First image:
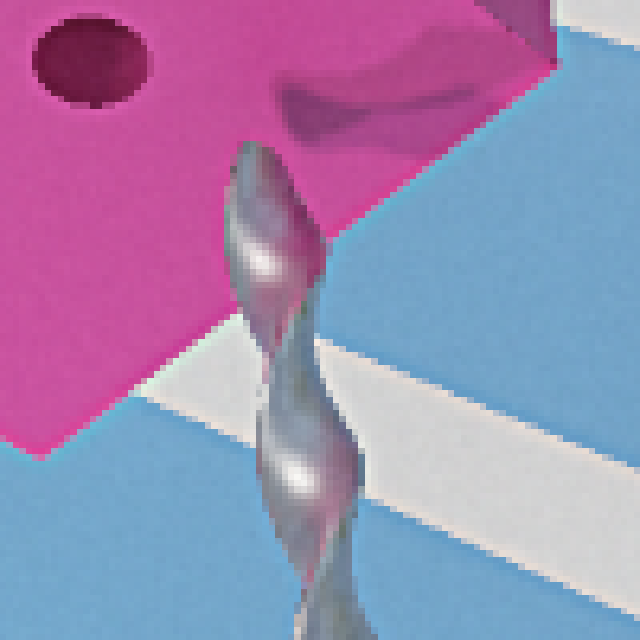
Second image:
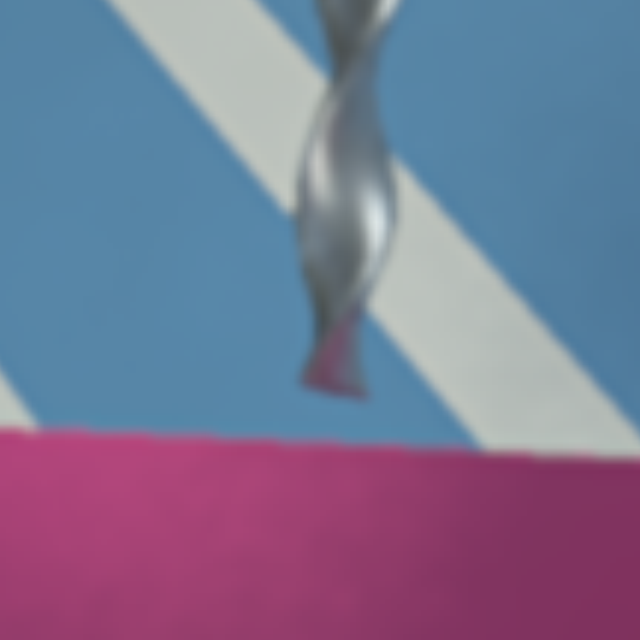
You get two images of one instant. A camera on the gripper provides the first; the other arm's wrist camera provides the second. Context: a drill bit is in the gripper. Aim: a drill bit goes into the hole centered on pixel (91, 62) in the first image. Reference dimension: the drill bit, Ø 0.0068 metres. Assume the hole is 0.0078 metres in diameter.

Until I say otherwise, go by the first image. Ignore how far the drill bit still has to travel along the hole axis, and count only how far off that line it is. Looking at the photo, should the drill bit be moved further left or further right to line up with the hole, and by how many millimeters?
Further left, 11.3 mm
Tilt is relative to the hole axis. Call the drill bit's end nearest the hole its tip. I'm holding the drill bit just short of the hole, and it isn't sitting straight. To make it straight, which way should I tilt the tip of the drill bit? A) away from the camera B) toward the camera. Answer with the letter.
A
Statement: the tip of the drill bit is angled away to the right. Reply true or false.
false
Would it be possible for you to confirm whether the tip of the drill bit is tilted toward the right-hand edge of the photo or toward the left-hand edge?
It is tilted toward the left-hand edge.
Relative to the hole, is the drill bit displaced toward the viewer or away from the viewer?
Away from the viewer
